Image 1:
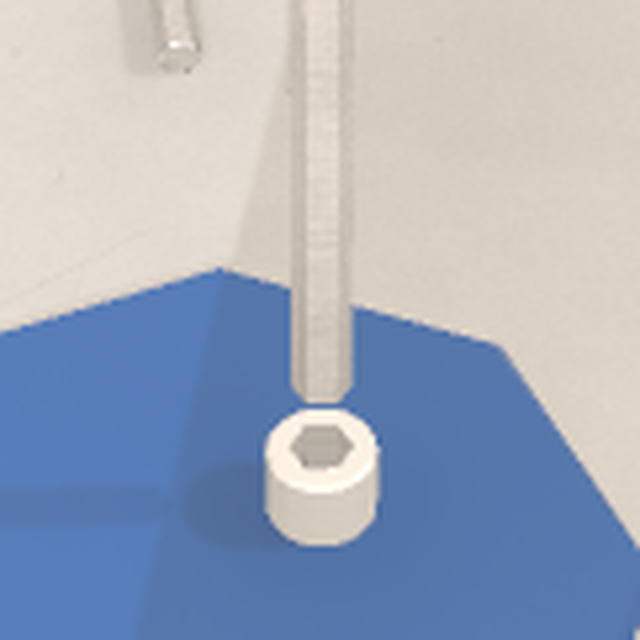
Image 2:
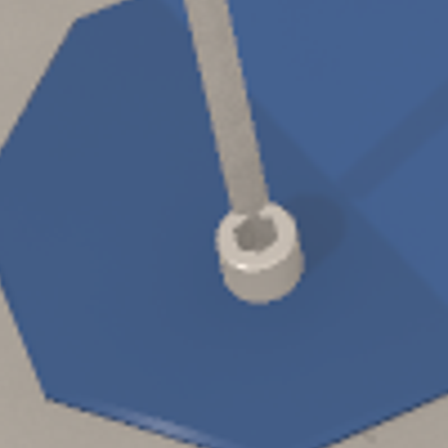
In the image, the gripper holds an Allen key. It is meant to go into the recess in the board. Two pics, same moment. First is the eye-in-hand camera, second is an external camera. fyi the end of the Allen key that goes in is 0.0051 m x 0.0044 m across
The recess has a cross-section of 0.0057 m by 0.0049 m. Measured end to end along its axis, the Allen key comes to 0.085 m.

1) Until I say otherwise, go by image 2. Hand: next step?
It's lined up and straight, so slide it straight in.
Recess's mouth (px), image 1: (321, 446)
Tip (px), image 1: (321, 388)
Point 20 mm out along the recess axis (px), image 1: (319, 275)
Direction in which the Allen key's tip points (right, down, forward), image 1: [-0.02, 0.86, 0.51]
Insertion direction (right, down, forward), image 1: [-0.01, 0.86, 0.51]
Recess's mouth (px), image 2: (255, 233)
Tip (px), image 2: (249, 201)
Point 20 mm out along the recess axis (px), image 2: (235, 134)
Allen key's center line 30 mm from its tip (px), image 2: (215, 47)
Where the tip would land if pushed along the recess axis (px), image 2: (256, 234)
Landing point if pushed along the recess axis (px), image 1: (322, 445)
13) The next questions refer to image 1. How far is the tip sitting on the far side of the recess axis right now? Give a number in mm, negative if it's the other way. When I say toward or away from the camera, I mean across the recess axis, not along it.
0.1
